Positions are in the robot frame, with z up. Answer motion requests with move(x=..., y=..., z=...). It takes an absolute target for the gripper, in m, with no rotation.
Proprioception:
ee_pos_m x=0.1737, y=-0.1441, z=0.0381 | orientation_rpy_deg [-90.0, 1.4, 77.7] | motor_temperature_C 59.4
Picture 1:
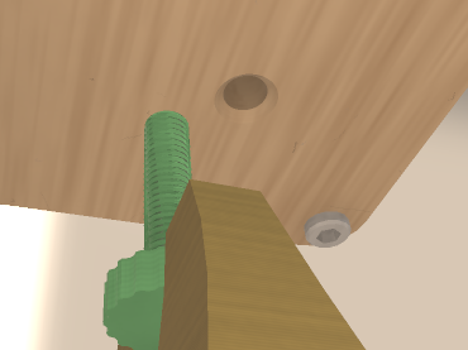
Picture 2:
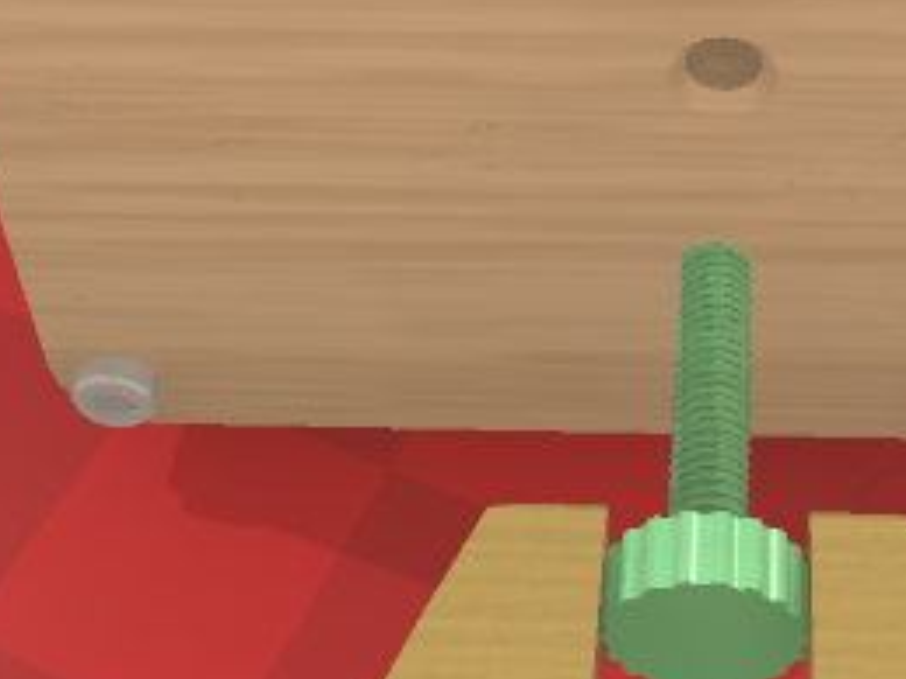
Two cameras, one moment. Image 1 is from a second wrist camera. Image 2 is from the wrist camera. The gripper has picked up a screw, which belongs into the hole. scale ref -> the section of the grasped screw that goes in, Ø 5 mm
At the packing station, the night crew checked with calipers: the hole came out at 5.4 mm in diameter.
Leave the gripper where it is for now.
move(x=0.1737, y=-0.1441, z=0.0381)
